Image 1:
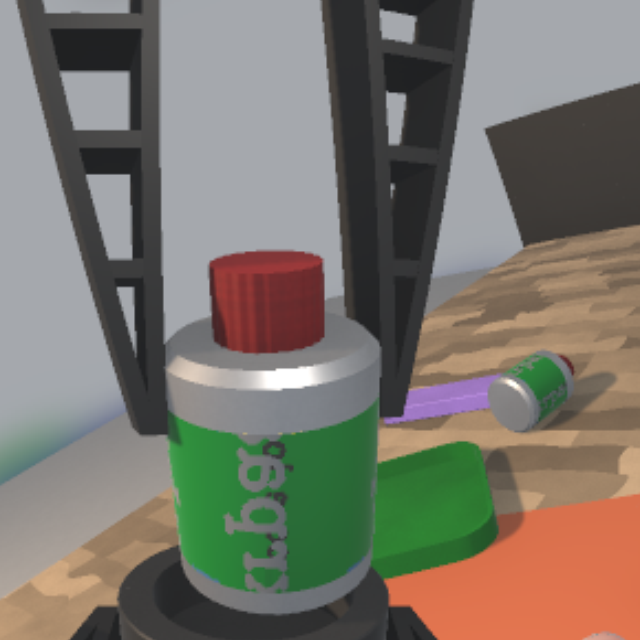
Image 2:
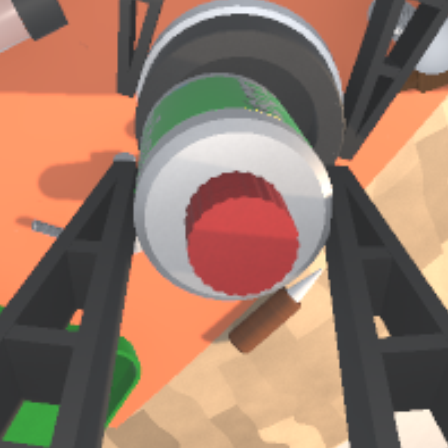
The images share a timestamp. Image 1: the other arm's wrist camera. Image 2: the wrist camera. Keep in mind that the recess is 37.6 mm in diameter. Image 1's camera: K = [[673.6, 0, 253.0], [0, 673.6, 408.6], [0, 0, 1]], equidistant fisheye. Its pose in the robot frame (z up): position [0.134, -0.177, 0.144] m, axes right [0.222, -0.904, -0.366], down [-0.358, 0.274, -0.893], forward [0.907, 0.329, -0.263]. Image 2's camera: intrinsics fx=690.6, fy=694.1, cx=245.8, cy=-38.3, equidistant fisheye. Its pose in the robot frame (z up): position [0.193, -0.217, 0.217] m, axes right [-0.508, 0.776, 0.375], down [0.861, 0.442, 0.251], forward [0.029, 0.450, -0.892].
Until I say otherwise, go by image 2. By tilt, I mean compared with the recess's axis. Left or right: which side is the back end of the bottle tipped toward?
Right
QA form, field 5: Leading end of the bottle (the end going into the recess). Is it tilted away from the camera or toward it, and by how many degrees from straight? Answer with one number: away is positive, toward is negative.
10°
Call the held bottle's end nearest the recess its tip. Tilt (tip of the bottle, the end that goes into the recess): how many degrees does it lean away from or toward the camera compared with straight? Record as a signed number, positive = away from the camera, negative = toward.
10°
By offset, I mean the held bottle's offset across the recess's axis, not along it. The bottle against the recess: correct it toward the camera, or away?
toward the camera
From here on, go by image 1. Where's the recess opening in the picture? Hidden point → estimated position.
[253, 587]
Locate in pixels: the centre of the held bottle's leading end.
[276, 559]
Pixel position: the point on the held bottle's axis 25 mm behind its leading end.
[272, 441]
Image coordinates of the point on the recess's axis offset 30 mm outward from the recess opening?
[253, 432]
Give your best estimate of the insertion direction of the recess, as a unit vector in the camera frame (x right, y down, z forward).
[0.00, 0.97, 0.22]
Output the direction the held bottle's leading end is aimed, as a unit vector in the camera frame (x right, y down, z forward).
[0.04, 0.91, 0.41]
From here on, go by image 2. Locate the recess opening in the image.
[239, 130]
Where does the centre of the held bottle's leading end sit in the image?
[217, 145]
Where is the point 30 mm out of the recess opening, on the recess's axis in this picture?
[239, 196]
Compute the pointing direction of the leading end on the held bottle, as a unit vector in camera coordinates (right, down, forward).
[-0.11, -0.03, 0.99]
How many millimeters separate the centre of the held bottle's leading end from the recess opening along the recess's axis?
4.3 mm
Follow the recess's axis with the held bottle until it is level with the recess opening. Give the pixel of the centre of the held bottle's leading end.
[217, 137]
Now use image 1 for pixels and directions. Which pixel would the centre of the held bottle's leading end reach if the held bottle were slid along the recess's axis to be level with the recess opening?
[276, 579]
